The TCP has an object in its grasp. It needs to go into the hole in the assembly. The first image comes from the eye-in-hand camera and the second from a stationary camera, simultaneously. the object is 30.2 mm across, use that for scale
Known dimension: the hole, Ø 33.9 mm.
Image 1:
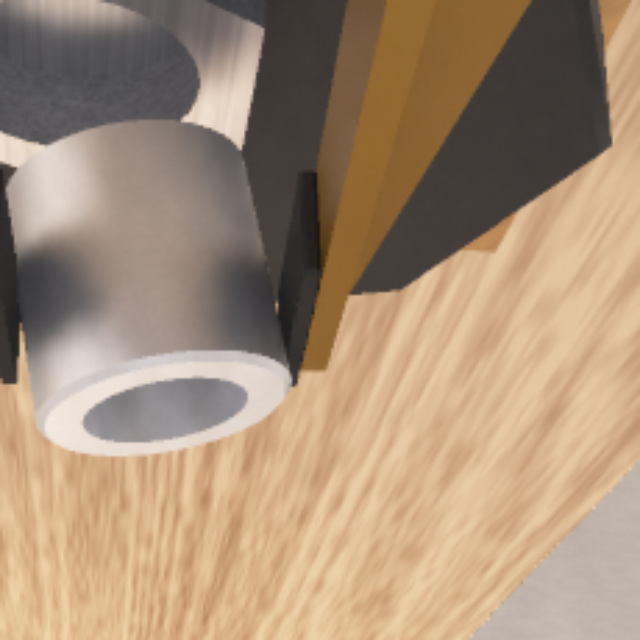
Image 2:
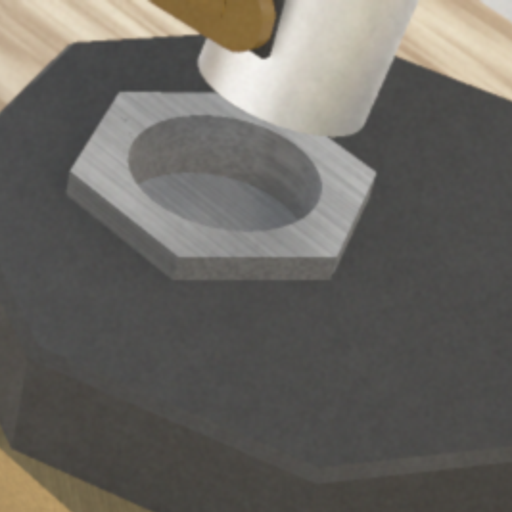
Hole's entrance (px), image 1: [67, 78]
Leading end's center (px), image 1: [125, 186]
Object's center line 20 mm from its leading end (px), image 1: [151, 331]
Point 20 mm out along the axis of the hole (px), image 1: [53, 213]
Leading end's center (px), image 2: [281, 89]
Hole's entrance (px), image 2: [224, 171]
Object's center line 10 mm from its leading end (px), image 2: [303, 37]
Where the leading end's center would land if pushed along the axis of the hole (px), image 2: [264, 160]
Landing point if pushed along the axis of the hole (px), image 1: [133, 88]
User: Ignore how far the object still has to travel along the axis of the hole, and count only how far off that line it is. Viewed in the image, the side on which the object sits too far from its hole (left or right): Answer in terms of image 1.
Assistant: Right
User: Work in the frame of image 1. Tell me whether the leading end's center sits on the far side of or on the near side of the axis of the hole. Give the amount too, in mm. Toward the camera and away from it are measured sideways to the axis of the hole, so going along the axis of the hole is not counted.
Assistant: Far side, 0.8 mm
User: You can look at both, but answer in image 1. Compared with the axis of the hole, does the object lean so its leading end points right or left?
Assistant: Left
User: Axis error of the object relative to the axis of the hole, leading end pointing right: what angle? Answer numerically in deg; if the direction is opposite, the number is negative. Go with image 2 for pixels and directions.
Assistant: -8.6
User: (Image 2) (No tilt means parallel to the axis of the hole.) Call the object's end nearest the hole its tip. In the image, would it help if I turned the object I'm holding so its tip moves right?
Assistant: Yes
